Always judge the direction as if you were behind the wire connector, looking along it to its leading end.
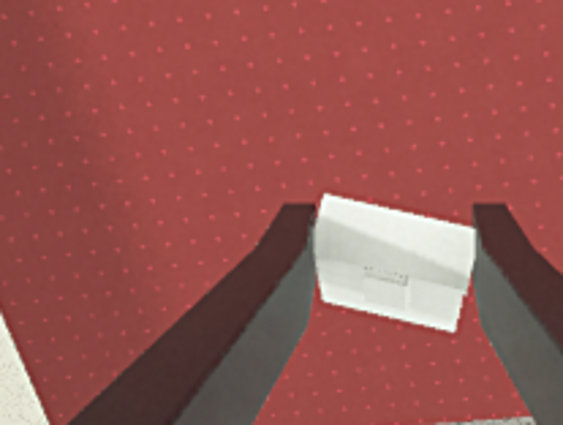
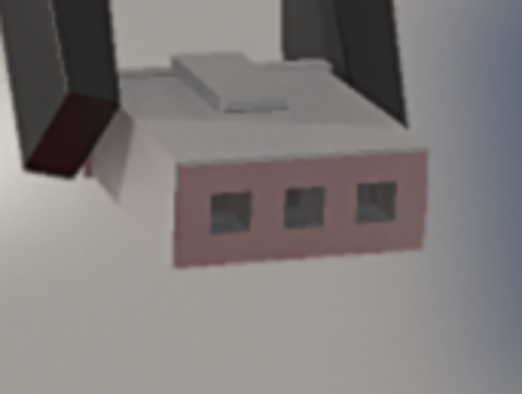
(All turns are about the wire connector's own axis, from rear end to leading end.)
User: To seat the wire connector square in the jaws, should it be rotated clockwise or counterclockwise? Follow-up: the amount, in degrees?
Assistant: counterclockwise, 14 degrees
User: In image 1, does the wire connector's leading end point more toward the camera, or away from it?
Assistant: away
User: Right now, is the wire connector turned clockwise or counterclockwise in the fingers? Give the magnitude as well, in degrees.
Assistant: clockwise, 14 degrees
